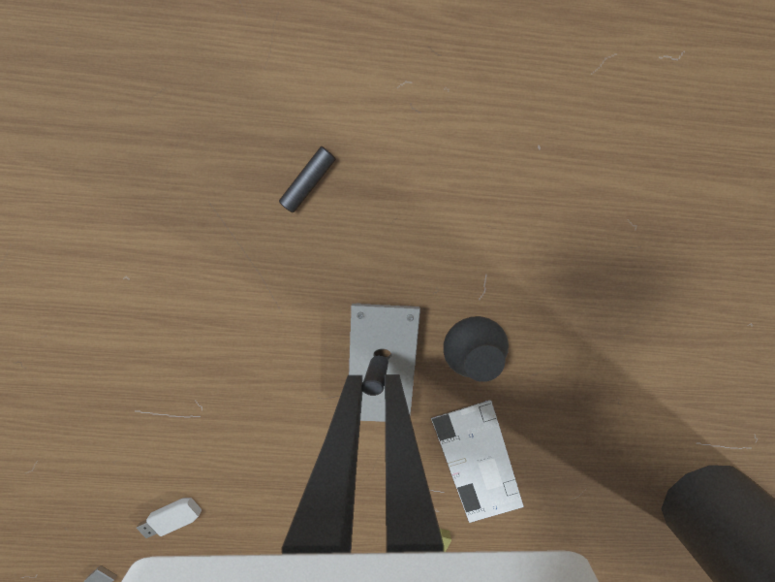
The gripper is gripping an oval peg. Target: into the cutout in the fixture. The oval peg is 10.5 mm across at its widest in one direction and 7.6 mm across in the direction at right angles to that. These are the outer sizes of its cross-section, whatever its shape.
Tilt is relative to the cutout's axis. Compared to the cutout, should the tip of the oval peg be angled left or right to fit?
Left.

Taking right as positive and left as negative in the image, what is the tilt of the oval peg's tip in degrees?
5°

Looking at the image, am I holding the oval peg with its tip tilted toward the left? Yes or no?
No

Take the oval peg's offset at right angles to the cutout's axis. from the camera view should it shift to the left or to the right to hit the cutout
to the right

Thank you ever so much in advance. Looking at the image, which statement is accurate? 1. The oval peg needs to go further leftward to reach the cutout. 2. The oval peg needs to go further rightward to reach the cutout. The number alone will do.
2

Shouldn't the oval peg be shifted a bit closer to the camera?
No

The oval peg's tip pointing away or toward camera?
away

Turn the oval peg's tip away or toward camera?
toward
